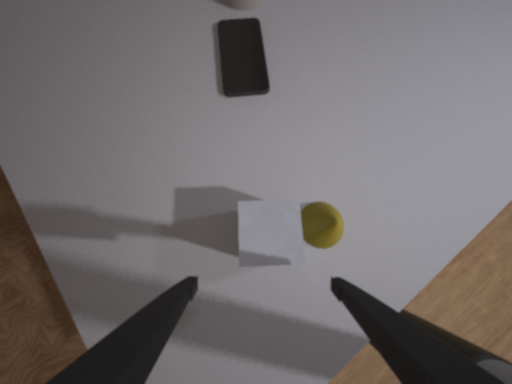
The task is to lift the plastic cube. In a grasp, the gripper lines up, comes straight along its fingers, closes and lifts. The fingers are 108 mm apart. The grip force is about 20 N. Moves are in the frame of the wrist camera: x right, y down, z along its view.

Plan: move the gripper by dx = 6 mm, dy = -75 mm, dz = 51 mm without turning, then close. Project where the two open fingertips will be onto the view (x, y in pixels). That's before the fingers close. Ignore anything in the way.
[218, 190] and [316, 191]

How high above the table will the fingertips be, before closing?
54 mm

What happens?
The fingers miss it, and close on air.

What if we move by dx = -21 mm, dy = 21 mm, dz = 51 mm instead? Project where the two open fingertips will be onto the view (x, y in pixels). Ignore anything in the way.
[193, 278] and [292, 278]

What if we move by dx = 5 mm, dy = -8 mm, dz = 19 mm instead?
[210, 263] and [328, 264]
